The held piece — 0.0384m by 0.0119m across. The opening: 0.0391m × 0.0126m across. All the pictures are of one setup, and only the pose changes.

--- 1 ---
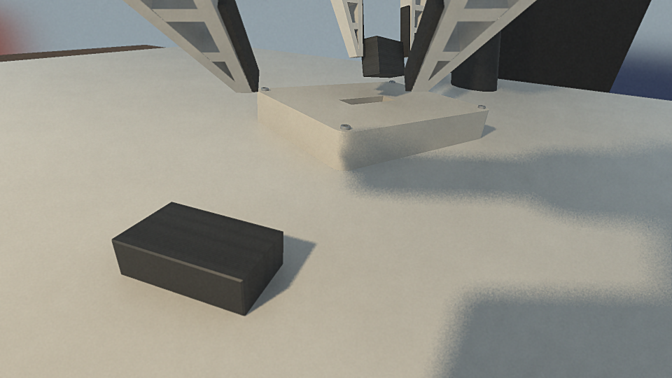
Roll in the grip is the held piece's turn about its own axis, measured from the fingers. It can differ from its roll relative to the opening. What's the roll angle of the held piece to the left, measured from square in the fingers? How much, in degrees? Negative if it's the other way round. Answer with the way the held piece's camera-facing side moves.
-19
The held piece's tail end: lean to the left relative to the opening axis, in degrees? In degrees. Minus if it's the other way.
12
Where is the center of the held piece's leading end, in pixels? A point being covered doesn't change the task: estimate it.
(385, 76)
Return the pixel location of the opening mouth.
(368, 100)
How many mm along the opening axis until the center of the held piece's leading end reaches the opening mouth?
13.6 mm

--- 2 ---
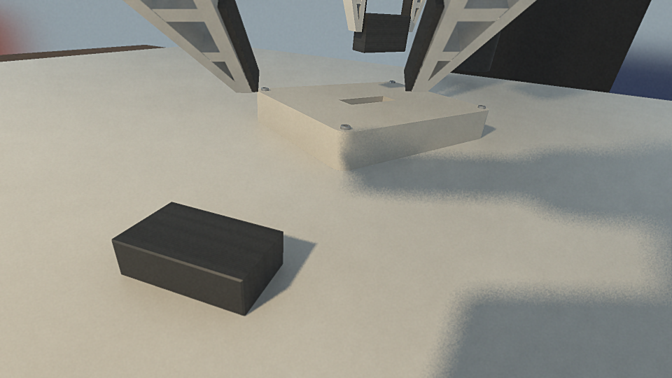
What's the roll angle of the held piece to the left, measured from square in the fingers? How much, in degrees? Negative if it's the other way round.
0
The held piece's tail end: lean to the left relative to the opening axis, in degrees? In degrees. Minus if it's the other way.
0
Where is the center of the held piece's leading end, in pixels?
(379, 50)
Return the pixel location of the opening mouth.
(368, 100)
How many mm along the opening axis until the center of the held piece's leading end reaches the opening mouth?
27.8 mm

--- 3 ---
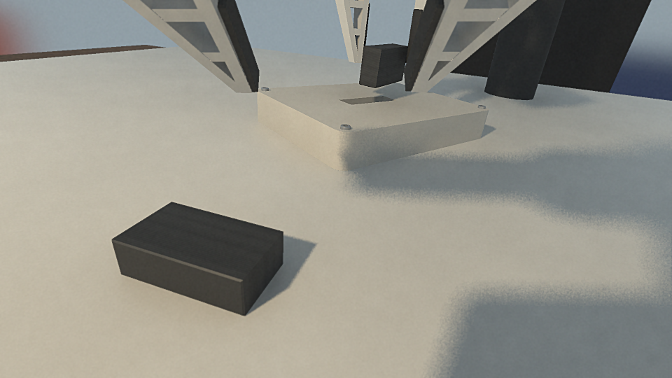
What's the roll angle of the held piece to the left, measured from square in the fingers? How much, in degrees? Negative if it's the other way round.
-29
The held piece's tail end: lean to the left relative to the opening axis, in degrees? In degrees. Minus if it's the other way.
-1
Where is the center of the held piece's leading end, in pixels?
(381, 82)
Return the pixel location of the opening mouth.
(368, 100)
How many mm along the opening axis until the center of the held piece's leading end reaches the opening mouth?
10.6 mm

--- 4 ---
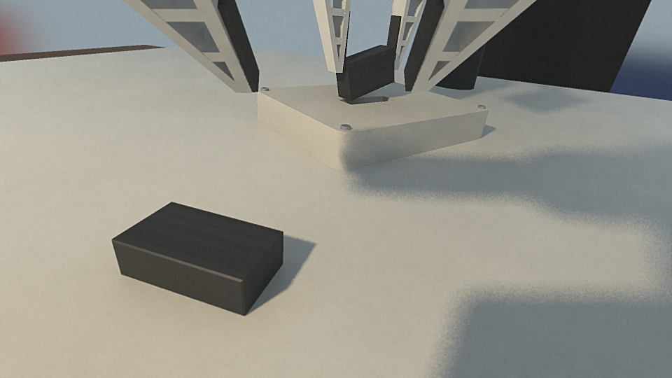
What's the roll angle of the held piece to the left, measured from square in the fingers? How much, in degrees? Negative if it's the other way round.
1
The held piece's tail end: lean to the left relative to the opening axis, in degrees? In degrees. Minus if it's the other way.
10
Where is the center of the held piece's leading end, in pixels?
(367, 89)
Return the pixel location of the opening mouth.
(368, 100)
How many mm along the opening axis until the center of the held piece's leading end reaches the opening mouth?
6.4 mm
